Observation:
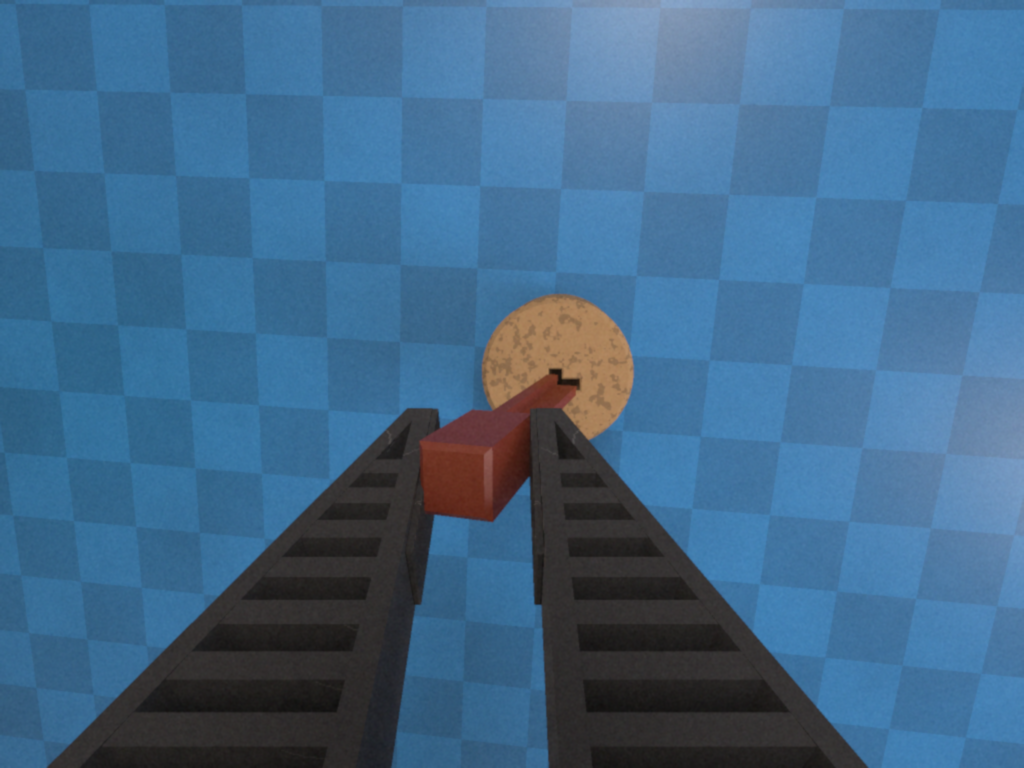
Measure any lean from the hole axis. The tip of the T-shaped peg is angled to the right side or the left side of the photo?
It is angled to the right side.
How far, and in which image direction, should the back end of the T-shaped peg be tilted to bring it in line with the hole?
11° to the right
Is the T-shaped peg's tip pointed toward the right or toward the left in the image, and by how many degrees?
Toward the right, 11°
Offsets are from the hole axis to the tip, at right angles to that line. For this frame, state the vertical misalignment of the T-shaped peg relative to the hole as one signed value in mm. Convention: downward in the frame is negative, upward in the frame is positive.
+0.7 mm
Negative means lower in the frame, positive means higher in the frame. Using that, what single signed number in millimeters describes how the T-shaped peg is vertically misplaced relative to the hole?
+0.7 mm
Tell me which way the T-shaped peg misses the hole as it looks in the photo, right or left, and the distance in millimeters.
Left, 0.7 millimeters
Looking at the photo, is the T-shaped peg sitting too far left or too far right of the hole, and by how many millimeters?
Too far left, 0.7 mm
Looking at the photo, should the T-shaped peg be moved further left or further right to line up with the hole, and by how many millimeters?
Further right, 0.7 mm
